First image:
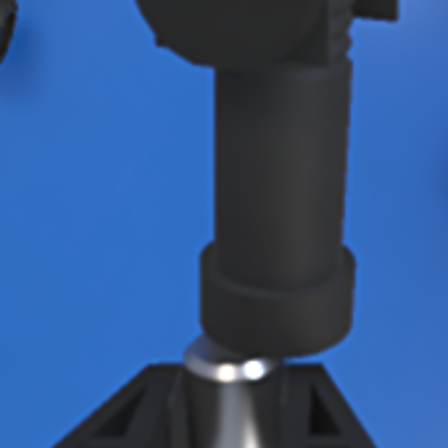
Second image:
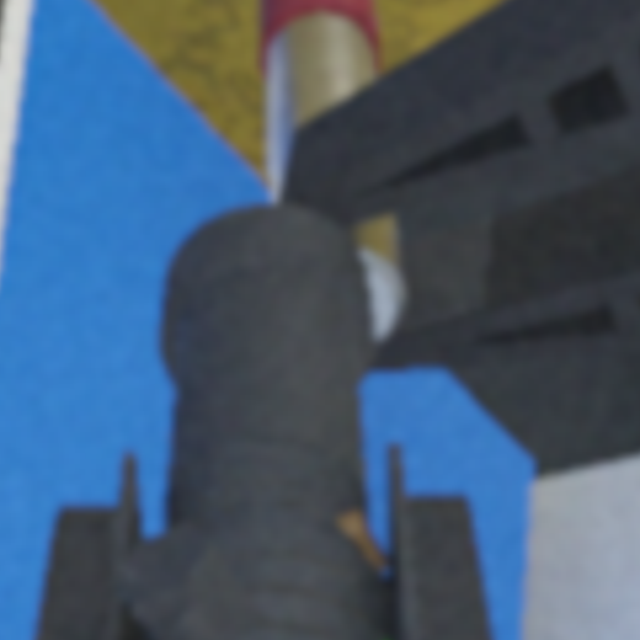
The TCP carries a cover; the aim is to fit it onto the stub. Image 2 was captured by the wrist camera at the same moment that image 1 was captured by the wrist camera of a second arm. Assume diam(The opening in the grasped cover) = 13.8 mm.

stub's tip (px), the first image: [232, 345]
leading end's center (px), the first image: [276, 320]
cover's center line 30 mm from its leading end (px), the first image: [281, 112]
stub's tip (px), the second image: [339, 309]
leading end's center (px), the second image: [267, 293]
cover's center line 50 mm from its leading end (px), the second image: [266, 629]
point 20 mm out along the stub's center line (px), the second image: [347, 432]
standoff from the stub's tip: 1 mm
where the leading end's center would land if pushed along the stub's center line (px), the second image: [267, 288]
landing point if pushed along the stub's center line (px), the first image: [276, 325]
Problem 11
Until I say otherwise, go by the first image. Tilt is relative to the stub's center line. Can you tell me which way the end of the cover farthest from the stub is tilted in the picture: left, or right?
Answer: Right
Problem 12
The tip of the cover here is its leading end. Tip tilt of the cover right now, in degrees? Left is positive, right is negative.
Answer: +3°
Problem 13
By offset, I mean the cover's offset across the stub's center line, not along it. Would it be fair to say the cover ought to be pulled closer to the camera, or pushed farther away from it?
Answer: pulled
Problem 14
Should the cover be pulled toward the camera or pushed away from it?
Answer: pulled
